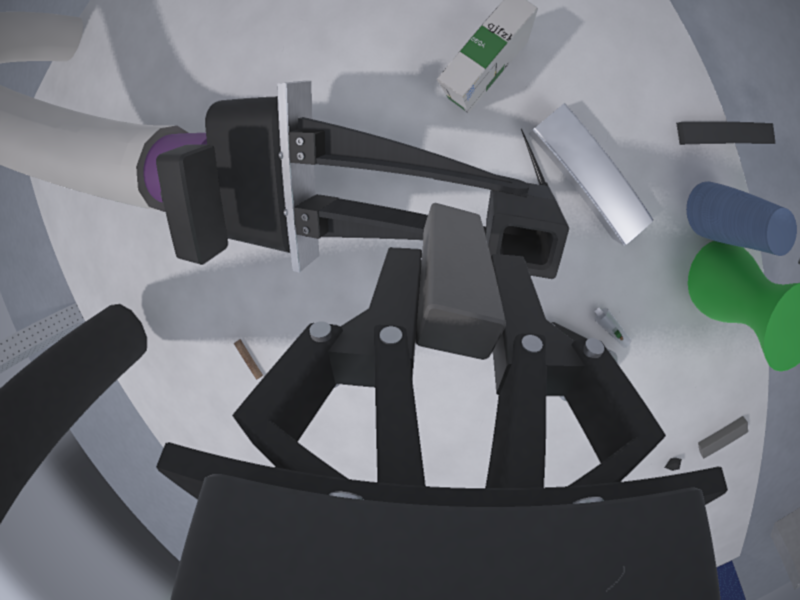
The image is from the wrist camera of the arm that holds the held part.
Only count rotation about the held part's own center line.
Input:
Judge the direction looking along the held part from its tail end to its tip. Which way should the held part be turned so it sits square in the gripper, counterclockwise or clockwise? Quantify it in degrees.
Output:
Counterclockwise, 12°
